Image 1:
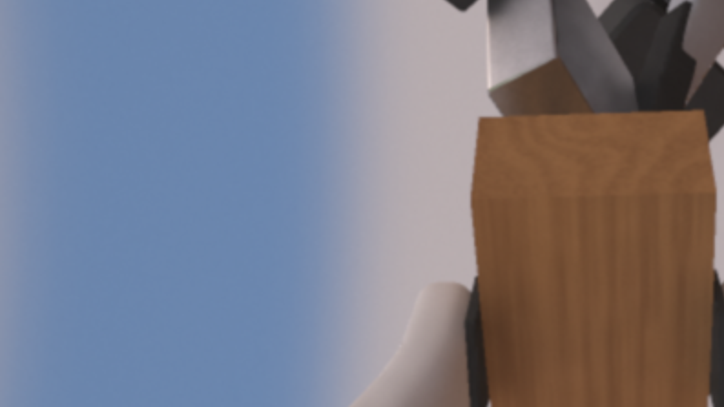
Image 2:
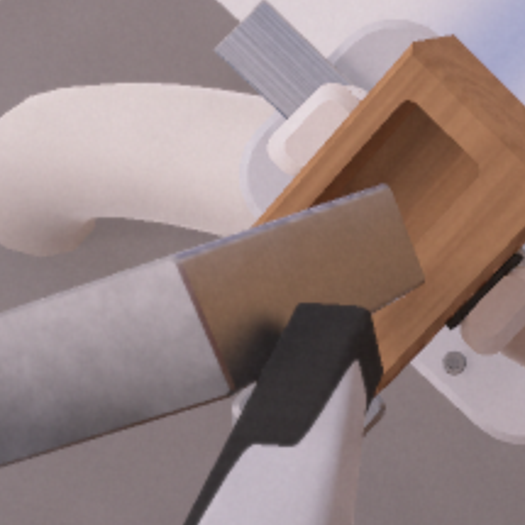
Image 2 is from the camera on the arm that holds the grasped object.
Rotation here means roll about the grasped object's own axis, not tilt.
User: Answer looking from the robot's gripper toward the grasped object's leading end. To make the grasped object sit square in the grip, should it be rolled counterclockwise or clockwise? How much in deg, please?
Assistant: 21° clockwise

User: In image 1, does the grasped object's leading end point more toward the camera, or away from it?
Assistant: Toward

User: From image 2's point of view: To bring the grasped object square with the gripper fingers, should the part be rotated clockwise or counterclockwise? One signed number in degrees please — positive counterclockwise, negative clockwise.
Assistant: -21
